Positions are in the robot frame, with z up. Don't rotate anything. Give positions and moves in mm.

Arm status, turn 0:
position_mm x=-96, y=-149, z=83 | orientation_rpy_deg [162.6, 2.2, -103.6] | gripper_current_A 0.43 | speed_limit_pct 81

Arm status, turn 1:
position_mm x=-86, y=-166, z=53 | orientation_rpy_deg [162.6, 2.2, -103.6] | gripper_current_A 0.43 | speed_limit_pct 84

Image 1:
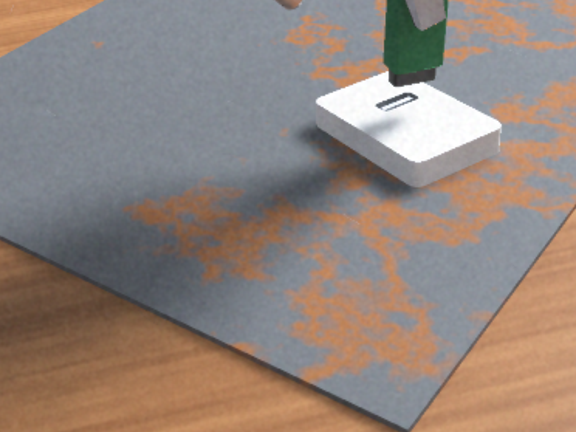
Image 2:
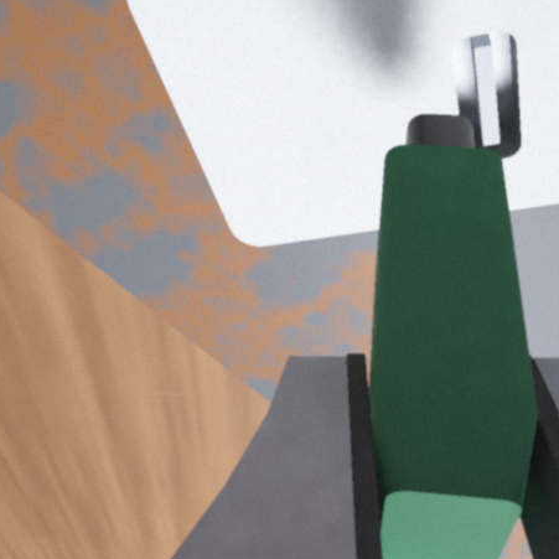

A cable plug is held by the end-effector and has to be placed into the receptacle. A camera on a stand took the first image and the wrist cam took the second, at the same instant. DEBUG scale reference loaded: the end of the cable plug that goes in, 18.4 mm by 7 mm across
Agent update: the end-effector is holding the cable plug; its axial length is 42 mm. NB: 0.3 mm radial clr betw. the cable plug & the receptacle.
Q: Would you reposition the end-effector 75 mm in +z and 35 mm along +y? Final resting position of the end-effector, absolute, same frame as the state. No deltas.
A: x=-86, y=-131, z=128
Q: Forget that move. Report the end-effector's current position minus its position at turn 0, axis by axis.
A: x=10, y=-17, z=-30
